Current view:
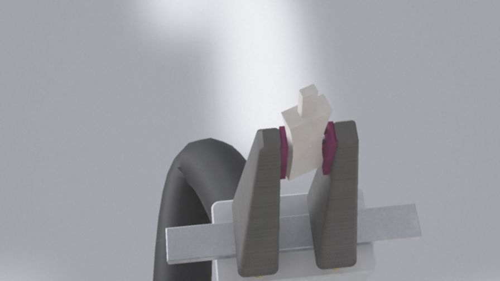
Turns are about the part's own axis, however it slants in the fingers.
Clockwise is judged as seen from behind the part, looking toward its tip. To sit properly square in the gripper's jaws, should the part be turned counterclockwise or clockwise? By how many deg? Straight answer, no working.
Counterclockwise, 19 deg
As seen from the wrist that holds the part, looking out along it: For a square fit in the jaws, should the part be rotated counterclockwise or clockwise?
Counterclockwise
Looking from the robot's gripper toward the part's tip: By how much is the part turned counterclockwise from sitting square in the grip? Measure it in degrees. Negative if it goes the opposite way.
-19
